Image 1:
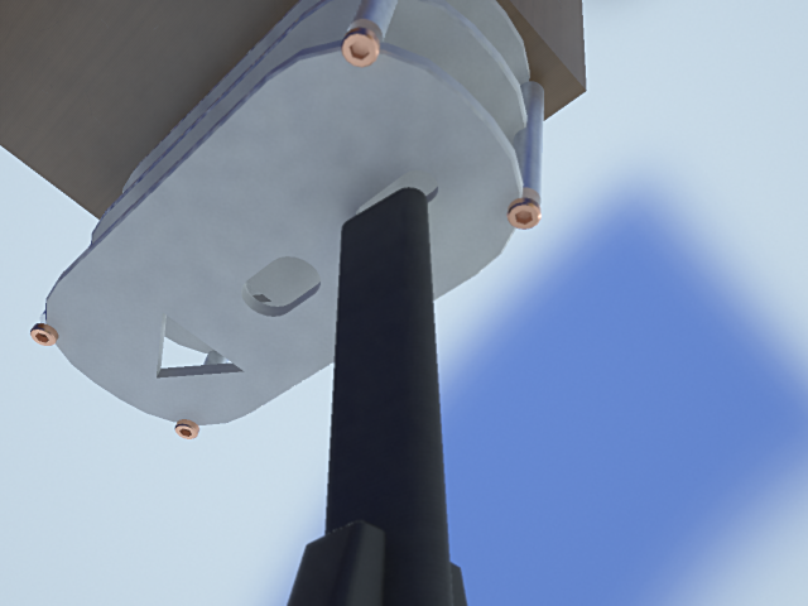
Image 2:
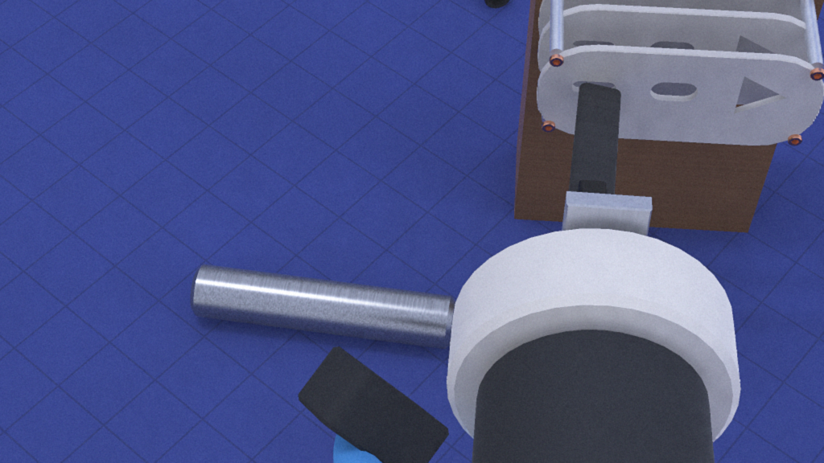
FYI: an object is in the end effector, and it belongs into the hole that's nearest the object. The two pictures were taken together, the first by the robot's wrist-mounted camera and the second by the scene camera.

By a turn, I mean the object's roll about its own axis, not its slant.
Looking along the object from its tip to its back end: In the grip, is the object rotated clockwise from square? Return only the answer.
no
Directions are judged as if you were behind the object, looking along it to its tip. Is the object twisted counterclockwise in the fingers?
no
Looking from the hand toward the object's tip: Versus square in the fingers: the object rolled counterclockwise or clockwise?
clockwise
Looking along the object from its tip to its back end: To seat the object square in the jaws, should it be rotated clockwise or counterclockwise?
clockwise
